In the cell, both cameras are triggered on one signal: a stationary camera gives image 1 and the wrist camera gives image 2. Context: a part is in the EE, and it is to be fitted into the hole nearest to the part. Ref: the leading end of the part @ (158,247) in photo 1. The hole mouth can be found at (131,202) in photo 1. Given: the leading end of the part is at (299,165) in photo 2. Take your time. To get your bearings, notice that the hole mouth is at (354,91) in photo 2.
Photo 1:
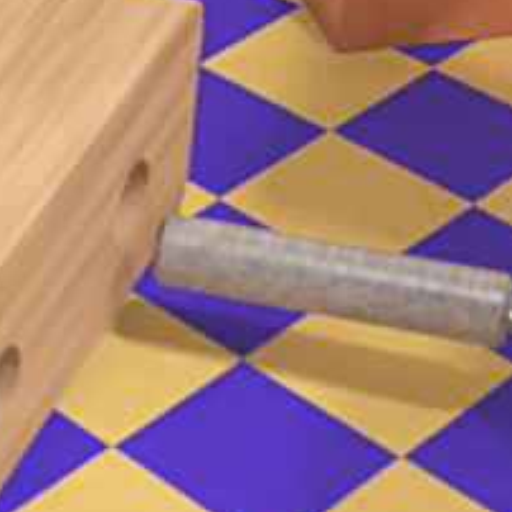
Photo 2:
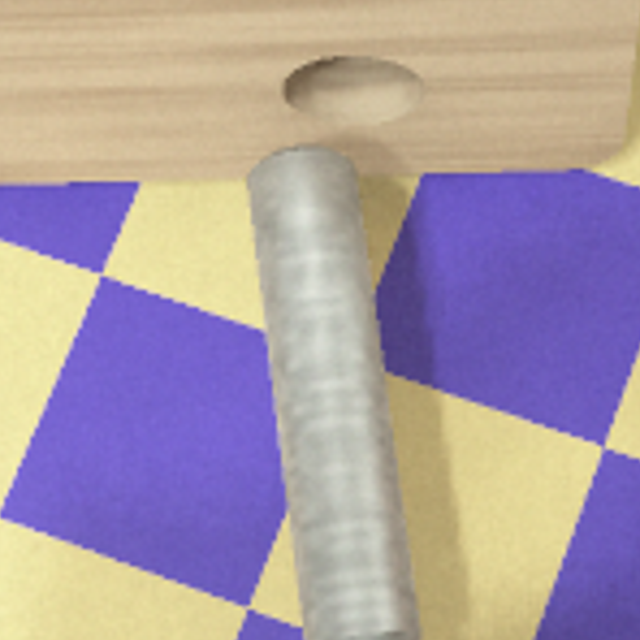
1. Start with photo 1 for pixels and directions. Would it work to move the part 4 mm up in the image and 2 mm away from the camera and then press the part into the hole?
No. Tilt the part's rear end 6° down in the image and 6° towards the camera, pivoting on its leading end. Then make that move, and push it straight in.
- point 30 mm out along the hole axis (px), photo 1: (421,284)
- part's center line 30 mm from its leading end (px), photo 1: (464,304)
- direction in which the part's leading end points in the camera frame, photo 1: [-0.92, -0.17, 0.36]
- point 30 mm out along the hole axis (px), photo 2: (351,523)
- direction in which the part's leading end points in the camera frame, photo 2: [-0.14, -0.96, 0.24]
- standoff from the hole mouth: 5 mm
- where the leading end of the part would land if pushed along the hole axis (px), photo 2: (300,104)
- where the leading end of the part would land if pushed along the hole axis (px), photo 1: (116,235)
